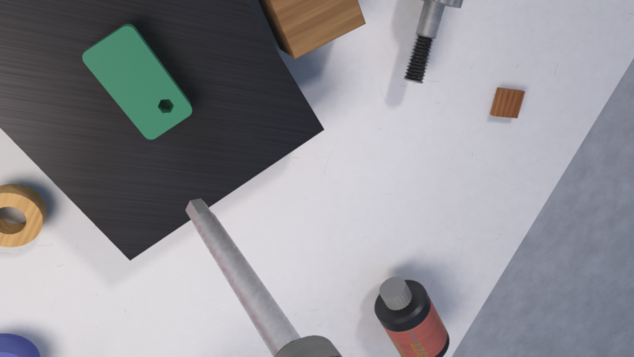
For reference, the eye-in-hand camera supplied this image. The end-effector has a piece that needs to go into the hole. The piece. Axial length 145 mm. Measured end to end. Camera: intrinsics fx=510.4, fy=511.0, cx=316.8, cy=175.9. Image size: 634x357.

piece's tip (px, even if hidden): (195, 207)
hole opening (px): (165, 106)
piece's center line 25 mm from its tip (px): (222, 247)
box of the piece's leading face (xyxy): [186, 199, 204, 215]
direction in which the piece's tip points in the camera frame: [-0.47, -0.38, 0.79]
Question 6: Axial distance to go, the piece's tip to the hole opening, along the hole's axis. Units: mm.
Hard to tell from nearly end-on: probably 71 to 96 mm. A side view would help.
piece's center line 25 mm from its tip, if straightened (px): (203, 247)
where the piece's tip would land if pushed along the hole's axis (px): (180, 127)
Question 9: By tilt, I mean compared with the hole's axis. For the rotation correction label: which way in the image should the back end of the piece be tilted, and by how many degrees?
Left, 11°
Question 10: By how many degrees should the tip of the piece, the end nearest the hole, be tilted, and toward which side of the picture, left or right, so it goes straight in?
11° to the right
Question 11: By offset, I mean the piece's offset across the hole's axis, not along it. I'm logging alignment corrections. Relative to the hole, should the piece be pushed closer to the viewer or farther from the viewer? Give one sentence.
It should be pushed closer to the viewer.
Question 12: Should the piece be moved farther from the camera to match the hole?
No
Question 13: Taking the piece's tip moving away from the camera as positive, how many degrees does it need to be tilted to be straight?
3°
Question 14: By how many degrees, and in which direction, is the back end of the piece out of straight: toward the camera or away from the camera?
3°, away from the camera
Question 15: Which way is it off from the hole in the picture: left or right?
Right
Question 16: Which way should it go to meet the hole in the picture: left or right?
Left
